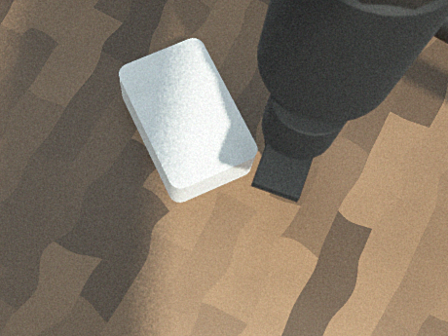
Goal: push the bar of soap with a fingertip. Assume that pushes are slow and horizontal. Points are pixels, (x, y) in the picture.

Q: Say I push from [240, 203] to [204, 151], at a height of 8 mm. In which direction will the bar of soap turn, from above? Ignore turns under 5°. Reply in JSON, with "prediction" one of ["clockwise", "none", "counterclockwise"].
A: {"prediction": "none"}
